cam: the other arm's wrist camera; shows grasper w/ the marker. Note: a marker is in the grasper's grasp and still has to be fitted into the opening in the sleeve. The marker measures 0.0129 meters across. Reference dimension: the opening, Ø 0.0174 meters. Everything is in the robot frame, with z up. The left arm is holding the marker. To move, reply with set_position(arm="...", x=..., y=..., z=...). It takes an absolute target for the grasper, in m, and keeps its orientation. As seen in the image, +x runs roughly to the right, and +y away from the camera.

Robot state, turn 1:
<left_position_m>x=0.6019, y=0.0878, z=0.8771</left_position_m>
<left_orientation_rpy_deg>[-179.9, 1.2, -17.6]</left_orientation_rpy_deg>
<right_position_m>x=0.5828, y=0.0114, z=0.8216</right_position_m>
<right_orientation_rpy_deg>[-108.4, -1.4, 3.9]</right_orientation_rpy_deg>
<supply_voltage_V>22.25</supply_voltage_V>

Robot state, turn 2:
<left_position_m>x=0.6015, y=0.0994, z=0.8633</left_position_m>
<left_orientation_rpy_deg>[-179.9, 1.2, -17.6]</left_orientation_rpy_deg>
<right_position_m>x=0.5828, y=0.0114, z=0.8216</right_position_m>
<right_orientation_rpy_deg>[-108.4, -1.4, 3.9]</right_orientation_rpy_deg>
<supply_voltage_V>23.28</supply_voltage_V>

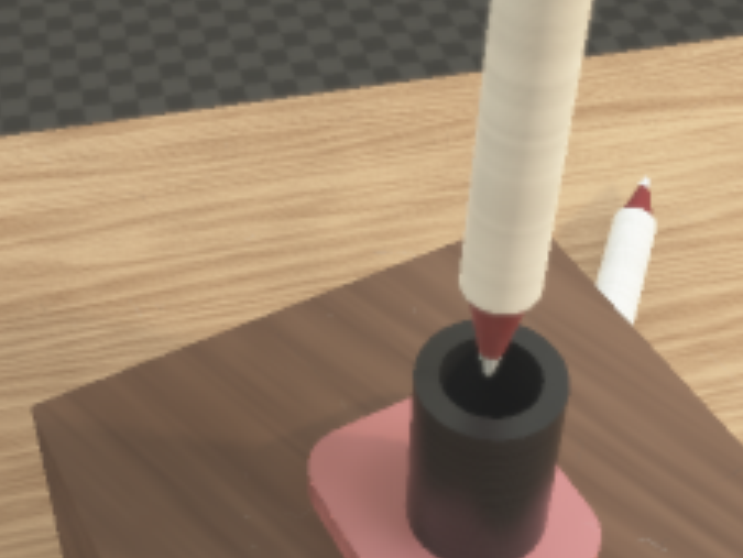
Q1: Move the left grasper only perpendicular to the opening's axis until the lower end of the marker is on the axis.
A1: set_position(arm="left", x=0.6022, y=0.1000, z=0.8633)

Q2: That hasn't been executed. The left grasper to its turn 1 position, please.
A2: set_position(arm="left", x=0.6019, y=0.0878, z=0.8771)

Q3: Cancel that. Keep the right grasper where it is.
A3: set_position(arm="right", x=0.5828, y=0.0114, z=0.8216)
